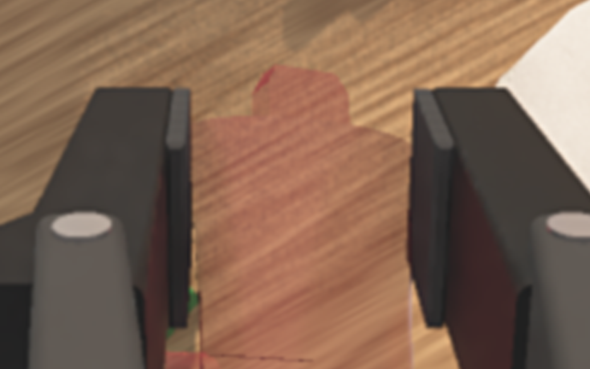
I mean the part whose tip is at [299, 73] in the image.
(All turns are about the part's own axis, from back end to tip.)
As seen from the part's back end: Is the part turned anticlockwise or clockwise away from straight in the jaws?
Clockwise

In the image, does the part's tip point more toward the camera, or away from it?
Away
